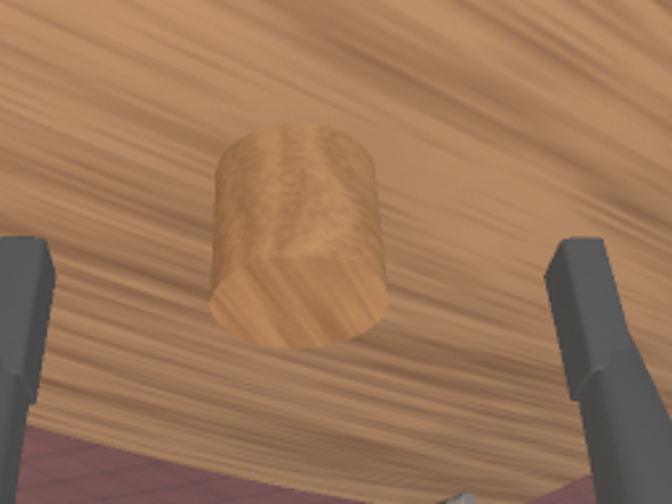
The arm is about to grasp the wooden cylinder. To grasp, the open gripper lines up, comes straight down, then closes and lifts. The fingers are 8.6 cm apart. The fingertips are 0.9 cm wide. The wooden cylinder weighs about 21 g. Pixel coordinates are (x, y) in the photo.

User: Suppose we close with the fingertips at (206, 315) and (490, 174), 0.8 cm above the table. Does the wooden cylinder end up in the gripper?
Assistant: No
